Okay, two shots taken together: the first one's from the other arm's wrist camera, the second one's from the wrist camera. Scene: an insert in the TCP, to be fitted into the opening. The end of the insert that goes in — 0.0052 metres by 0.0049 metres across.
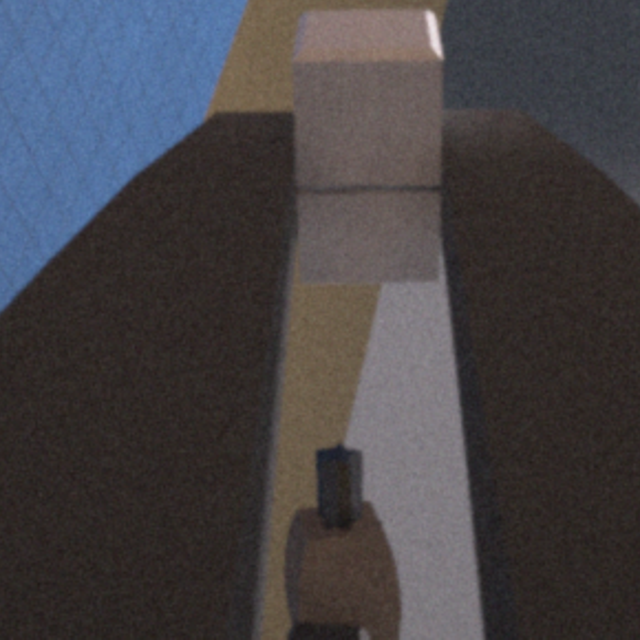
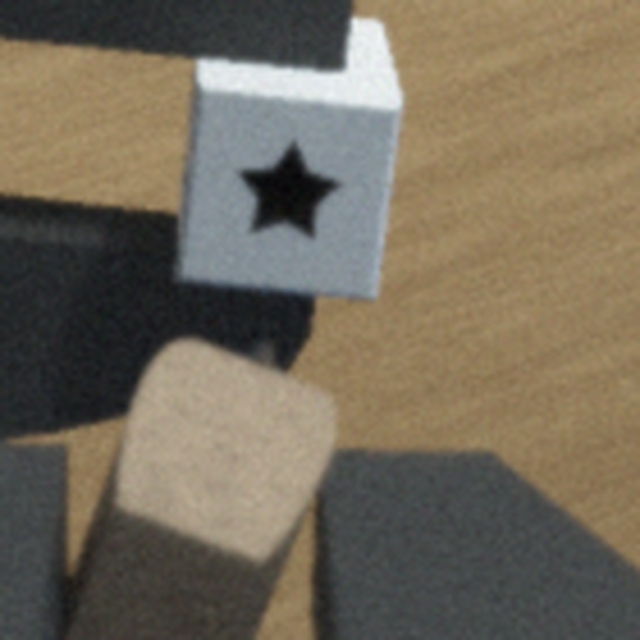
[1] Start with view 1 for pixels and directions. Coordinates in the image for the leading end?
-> (338, 453)
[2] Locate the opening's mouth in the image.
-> (369, 253)
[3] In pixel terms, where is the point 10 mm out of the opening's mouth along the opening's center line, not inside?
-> (370, 335)
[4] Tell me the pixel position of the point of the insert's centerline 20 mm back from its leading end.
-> (341, 597)
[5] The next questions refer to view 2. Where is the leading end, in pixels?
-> (253, 379)
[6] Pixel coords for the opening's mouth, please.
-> (288, 193)
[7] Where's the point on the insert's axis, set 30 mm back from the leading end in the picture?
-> (160, 609)
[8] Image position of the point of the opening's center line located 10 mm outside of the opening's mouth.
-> (292, 242)
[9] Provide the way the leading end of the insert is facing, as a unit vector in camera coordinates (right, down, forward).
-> [0.16, -0.24, 0.96]
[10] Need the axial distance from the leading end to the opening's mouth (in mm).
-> 24.2 mm
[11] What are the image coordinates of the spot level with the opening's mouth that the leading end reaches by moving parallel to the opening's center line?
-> (249, 243)
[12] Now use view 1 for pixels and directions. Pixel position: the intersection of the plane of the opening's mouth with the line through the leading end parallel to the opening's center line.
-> (333, 263)
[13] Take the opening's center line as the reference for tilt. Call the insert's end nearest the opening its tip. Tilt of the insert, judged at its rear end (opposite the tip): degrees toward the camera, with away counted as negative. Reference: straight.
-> 9°
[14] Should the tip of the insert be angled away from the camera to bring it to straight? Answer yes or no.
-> no
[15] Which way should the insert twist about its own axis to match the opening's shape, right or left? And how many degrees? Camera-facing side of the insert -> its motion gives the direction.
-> Left, 13°
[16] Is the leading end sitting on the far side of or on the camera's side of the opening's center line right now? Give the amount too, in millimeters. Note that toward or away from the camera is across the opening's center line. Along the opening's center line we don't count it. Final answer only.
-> Camera's side, 2.0 mm
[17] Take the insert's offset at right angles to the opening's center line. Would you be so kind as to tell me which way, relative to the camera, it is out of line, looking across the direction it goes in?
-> Toward the camera
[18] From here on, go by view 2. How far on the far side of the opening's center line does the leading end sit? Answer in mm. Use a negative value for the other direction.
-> 3.2
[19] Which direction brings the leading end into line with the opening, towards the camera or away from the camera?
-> Towards
